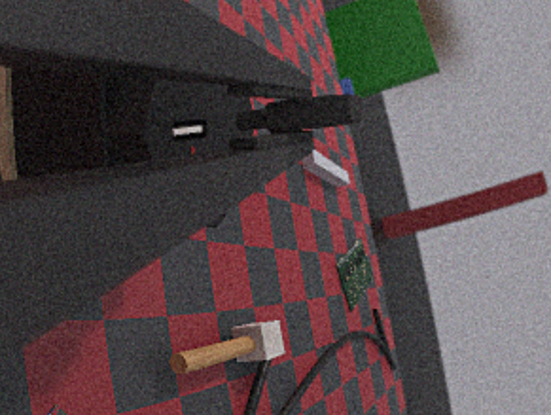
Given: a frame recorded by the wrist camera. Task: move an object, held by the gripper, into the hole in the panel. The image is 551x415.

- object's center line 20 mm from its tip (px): (313, 113)
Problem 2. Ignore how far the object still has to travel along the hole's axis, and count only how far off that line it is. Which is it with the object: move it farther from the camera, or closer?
Move it closer to the camera, 14.1 mm.
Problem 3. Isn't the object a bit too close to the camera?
No
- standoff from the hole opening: 11.3 mm
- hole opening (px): (190, 130)
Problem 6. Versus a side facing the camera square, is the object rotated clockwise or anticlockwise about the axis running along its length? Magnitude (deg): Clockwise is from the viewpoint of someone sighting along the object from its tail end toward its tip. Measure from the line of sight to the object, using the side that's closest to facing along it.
1.7 deg clockwise
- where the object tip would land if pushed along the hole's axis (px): (216, 122)
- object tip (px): (248, 121)
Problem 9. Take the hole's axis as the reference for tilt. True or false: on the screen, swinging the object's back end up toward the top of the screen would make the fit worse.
True
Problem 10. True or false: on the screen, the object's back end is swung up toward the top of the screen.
True
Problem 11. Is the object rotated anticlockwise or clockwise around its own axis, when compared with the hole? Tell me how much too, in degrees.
2.0 deg clockwise
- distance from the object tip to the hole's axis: 14.3 mm
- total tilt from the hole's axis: 5.1 deg
